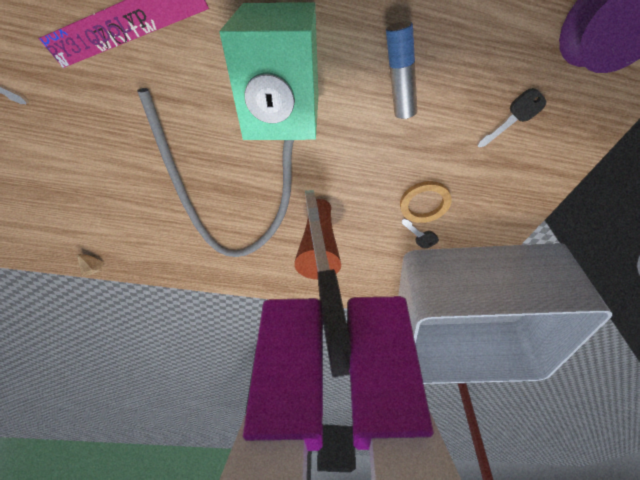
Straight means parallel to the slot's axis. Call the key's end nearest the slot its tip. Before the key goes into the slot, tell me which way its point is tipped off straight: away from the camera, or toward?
Toward

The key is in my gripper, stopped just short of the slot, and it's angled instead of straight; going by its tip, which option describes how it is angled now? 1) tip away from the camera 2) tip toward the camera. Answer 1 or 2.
2

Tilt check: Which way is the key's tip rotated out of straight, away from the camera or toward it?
The tip is rotated 3° toward the camera.

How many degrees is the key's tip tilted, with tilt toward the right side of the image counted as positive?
-11°

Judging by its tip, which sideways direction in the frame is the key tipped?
Left

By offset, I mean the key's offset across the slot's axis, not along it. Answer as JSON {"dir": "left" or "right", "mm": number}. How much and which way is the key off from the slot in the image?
{"dir": "right", "mm": 19.0}

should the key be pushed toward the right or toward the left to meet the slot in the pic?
toward the left

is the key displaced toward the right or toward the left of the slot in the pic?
toward the right

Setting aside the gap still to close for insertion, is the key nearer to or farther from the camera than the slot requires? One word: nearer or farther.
nearer
